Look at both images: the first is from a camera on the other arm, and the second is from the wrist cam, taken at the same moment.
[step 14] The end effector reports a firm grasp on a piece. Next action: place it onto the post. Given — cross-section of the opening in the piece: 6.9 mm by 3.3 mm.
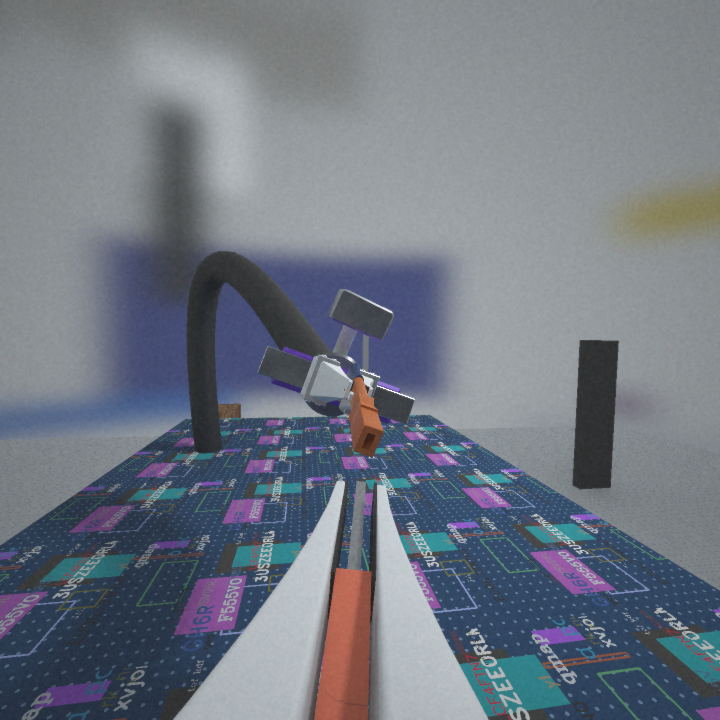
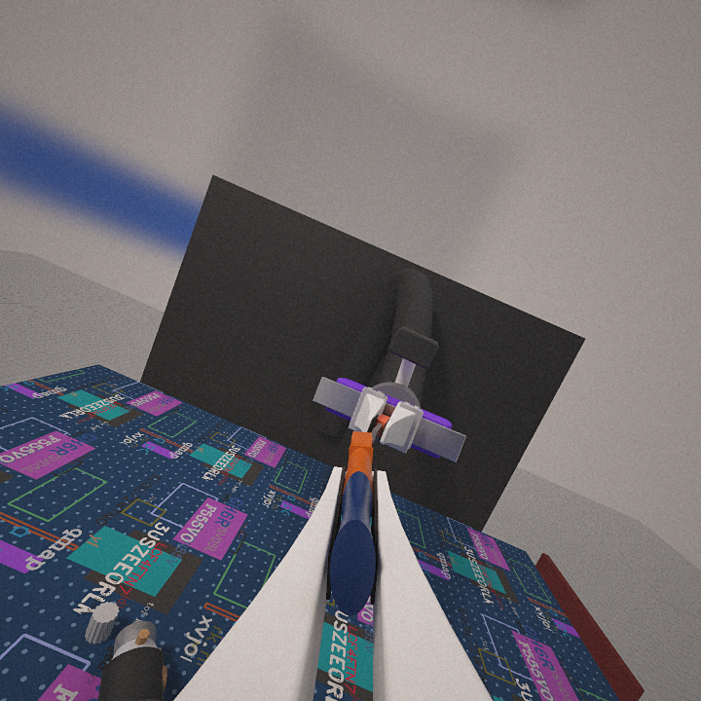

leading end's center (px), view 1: [368, 441]
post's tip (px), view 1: [360, 490]
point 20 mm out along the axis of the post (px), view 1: [363, 459]
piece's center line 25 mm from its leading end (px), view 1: [362, 417]
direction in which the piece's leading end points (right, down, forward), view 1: [0.08, 0.23, -0.97]
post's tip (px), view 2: [373, 435]
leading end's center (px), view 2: [361, 445]
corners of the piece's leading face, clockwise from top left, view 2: [352, 431], [371, 432], [370, 460], [350, 458]
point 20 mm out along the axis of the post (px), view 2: [368, 441]
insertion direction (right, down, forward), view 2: [0.17, 0.10, 0.98]
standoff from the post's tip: 0.0354 m
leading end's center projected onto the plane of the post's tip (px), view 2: [370, 434]
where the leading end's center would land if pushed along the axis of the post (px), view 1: [365, 491]
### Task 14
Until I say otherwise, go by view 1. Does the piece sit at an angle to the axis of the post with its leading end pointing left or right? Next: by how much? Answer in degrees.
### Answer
right, 8°
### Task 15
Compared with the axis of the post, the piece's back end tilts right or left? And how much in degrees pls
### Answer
left, 8°
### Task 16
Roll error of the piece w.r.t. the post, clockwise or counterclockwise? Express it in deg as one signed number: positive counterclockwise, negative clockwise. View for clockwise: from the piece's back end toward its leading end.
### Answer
17
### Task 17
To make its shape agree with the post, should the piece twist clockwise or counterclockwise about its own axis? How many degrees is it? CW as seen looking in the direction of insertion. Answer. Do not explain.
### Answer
clockwise, 17°
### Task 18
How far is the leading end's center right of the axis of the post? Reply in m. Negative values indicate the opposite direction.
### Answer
0.0015
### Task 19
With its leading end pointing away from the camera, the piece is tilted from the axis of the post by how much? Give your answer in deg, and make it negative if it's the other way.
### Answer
1
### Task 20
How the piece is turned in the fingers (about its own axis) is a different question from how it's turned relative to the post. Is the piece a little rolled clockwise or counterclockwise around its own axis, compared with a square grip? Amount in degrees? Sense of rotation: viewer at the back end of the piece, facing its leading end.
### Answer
0°
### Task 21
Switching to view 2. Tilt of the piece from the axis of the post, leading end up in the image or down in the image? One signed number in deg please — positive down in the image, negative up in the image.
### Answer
-2
